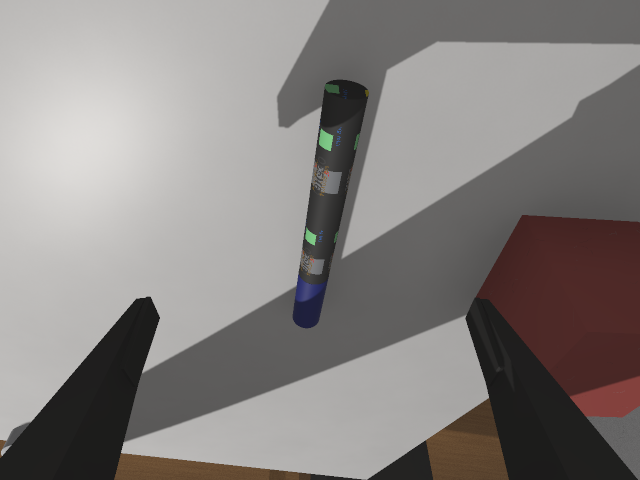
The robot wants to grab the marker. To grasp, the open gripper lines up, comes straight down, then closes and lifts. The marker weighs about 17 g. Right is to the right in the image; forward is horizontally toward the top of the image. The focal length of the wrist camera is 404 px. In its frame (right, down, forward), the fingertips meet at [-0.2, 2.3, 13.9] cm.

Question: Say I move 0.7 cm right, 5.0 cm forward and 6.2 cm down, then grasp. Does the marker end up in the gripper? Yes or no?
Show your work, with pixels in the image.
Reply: Open fingertips: [185, 86] and [478, 89]
Their height above the table: 0.3 cm
Way in: clear.
The fingers overlap it by 1.3 cm from their tips.
Width at the pads: 1.6 cm
Once gripped, the pads press on it head-on.
Weight: about 17 g
Center of mass: [321, 232], 6.8 cm horizontally from the middle of where it's gripped
The pads can hold that.
Answer: Yes

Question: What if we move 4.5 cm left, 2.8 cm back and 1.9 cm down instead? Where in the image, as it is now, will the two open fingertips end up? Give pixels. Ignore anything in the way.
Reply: [80, 310] and [335, 311]

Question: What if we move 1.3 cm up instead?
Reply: [144, 341] and [480, 341]

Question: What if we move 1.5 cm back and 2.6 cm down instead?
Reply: [184, 277] and [443, 278]
